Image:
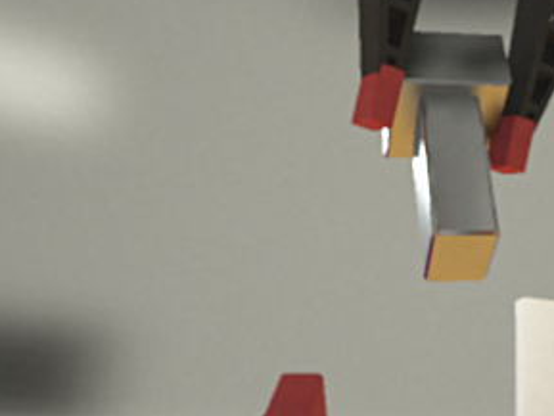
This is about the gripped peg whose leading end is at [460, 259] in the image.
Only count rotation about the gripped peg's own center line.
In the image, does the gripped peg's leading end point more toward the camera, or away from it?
Toward
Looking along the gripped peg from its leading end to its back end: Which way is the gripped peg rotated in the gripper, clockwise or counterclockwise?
Counterclockwise
